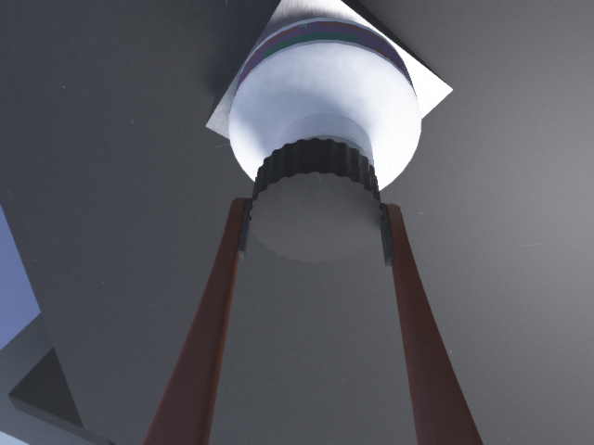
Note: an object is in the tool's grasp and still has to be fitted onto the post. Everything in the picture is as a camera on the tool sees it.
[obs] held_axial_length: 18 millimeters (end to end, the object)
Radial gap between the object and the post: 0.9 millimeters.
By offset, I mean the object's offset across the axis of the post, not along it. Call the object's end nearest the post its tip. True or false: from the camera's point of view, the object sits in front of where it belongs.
True
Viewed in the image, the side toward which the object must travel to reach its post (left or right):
Right
